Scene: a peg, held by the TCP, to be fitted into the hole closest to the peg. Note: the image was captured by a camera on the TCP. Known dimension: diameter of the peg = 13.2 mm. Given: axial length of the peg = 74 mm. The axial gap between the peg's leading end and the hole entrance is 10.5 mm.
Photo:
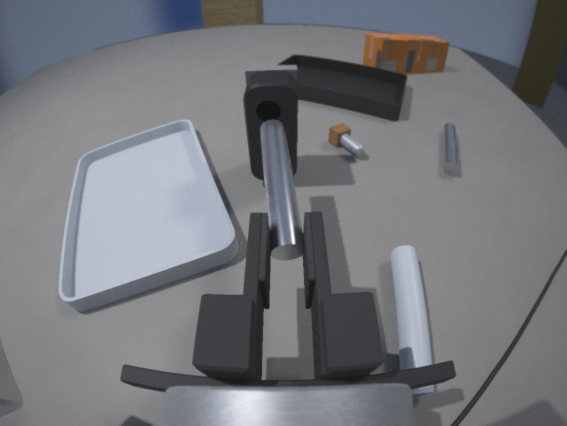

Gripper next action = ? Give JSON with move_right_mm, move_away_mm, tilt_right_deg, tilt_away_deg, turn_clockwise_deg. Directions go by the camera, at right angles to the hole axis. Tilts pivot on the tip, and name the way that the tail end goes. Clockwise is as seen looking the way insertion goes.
{"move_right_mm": -2.7, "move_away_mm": -5.3, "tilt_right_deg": -6, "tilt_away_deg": -7, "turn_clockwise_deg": 0}

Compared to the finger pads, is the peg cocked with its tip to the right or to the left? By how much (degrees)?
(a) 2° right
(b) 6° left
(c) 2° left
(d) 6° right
b
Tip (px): [272, 129]
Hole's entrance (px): [268, 111]
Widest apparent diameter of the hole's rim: 25 px
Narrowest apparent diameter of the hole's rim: 22 px
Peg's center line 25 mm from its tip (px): [276, 161]
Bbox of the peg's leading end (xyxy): [260, 119, 284, 138]
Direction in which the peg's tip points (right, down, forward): [-0.11, -0.81, 0.57]
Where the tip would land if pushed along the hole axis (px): [272, 120]
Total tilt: 9°
